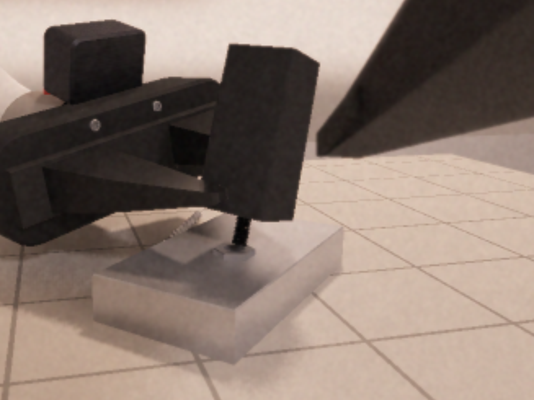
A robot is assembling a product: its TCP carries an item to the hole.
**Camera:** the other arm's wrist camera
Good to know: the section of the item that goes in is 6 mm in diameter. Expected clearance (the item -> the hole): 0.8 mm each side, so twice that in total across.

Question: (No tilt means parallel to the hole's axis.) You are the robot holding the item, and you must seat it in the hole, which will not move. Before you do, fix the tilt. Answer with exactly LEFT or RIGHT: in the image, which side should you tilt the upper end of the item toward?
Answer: LEFT
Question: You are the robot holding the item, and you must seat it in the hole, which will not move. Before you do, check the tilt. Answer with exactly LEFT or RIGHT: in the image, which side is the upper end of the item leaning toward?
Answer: RIGHT
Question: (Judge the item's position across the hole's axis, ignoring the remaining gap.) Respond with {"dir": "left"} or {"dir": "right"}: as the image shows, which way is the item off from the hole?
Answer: {"dir": "right"}
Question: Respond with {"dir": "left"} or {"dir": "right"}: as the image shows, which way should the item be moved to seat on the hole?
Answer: {"dir": "left"}
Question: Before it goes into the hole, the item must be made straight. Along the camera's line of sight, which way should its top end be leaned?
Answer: Toward the camera
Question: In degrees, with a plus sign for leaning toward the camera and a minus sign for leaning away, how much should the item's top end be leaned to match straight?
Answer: +9°
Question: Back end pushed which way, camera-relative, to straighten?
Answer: Toward the camera.
